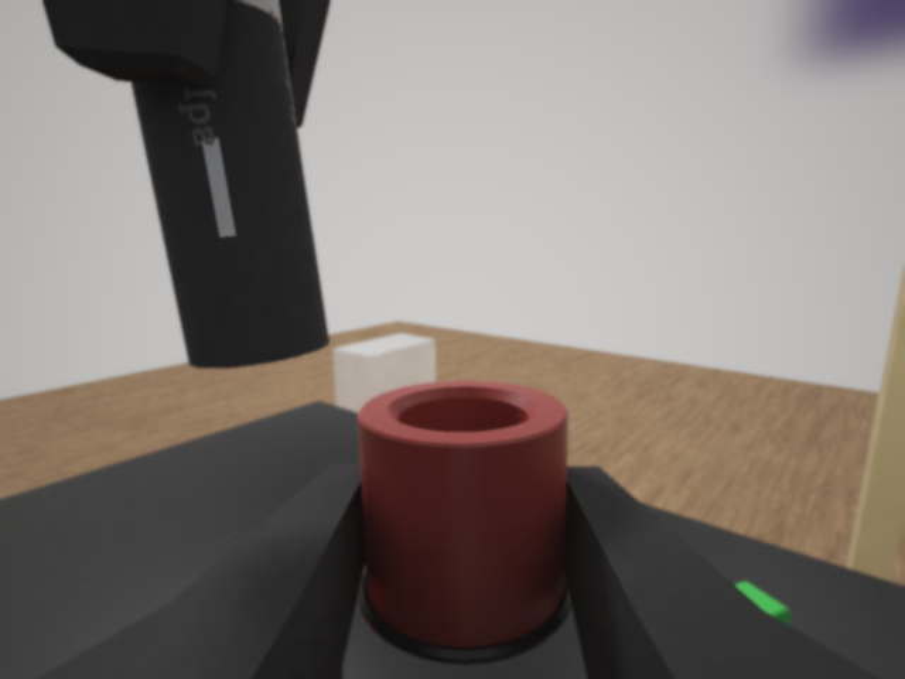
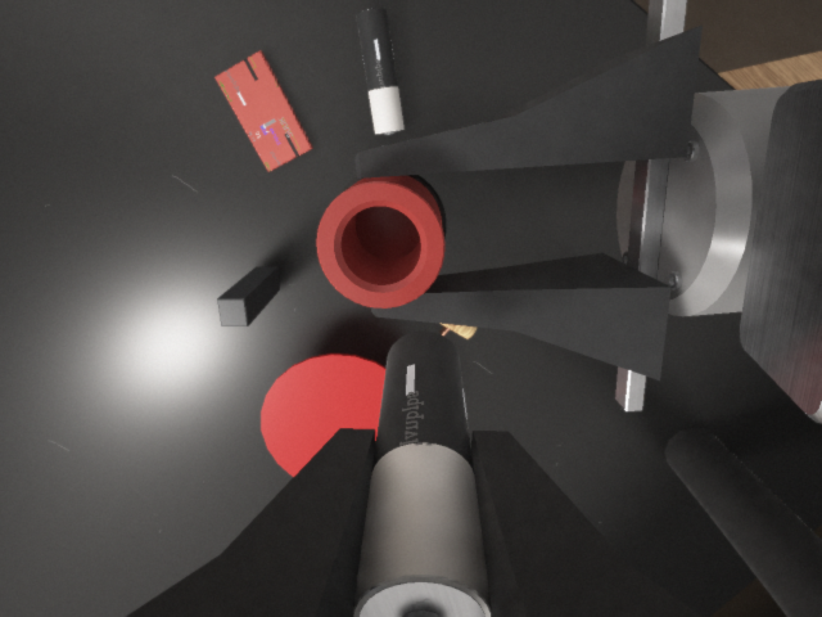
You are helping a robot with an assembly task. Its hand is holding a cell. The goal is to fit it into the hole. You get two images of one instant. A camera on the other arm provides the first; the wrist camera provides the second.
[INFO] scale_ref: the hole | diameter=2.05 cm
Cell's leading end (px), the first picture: [262, 353]
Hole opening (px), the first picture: [462, 406]
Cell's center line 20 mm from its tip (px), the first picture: [236, 203]
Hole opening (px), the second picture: [380, 248]
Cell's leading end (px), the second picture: [423, 362]
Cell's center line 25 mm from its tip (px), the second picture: [423, 426]
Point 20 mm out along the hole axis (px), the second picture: [372, 269]
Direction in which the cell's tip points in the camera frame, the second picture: [0.02, -0.44, 0.90]
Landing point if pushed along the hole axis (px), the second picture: [423, 345]
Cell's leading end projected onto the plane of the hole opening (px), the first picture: [269, 427]
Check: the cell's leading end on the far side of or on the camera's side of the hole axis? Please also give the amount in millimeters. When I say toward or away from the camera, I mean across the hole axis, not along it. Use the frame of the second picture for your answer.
24.7 mm to the far side
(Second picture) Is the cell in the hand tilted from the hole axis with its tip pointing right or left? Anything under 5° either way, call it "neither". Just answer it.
neither
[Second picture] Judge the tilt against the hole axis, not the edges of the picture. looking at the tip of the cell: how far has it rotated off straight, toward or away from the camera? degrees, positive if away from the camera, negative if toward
-5°
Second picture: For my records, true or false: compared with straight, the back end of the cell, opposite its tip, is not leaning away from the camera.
False
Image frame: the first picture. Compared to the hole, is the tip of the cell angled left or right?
Right.
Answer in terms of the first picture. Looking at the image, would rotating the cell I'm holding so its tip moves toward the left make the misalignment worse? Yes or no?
No
